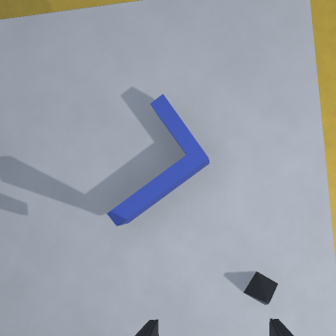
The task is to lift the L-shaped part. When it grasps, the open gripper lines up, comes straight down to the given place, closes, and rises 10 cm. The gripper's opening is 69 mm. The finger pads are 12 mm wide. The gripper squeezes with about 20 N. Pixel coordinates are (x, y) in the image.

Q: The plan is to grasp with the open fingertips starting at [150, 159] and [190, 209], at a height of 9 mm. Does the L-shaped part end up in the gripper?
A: Yes.
